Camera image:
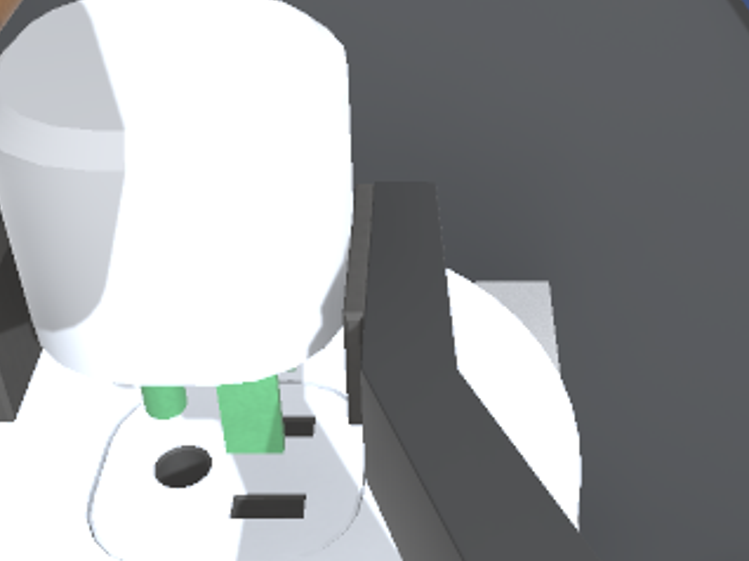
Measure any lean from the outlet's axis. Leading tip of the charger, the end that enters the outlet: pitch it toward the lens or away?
Toward the lens

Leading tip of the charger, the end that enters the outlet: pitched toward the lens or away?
Away

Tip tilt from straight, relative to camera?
3° away from the camera.
